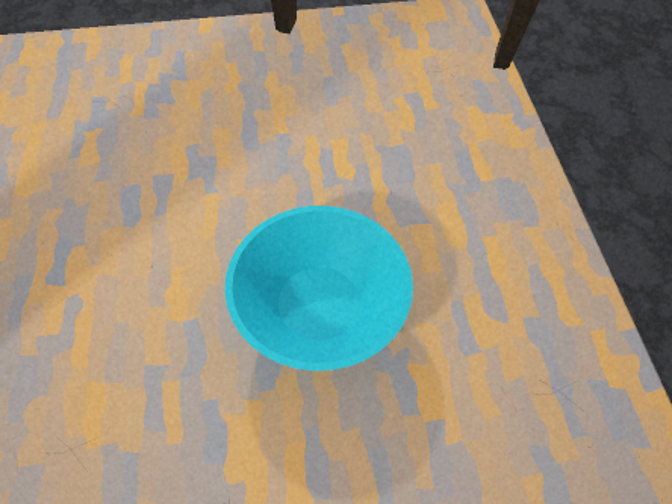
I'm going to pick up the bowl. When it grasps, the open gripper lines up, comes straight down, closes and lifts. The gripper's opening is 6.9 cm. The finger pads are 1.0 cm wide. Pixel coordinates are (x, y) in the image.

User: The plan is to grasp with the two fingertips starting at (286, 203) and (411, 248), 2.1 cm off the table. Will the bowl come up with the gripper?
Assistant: No
